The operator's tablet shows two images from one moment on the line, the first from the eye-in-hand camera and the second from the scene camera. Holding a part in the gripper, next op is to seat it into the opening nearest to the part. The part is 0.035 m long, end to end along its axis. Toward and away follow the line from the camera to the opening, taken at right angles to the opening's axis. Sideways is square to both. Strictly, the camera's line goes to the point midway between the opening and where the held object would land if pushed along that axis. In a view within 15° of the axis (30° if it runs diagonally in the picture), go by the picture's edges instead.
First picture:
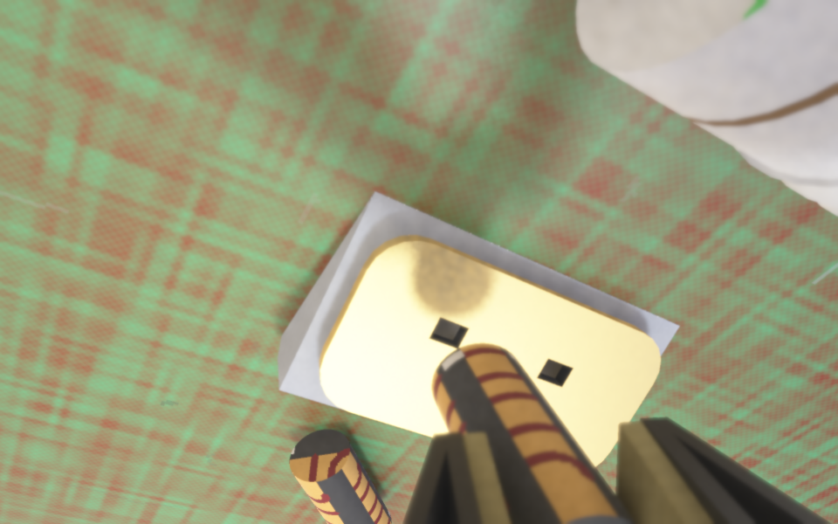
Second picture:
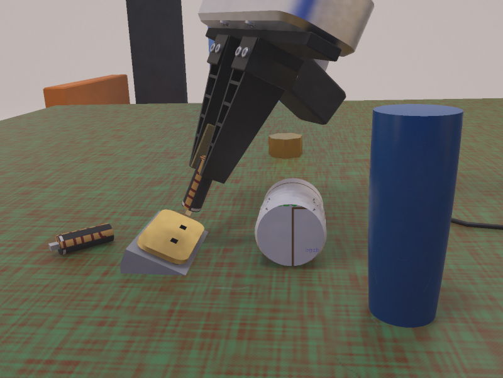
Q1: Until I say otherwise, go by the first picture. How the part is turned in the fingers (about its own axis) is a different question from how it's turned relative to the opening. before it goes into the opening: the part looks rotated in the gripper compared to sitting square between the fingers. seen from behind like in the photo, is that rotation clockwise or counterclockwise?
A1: clockwise
